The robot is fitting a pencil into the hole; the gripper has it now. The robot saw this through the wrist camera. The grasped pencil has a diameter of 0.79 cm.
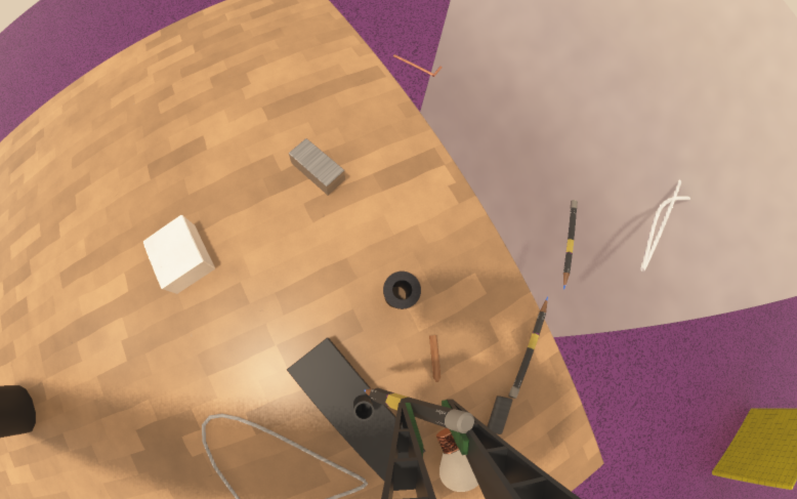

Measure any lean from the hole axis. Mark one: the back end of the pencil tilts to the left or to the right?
right

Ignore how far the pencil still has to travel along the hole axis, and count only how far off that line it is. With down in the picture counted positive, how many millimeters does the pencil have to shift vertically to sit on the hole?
18.3 mm

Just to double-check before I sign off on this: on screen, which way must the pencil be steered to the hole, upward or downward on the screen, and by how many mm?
Downward, 18.3 mm
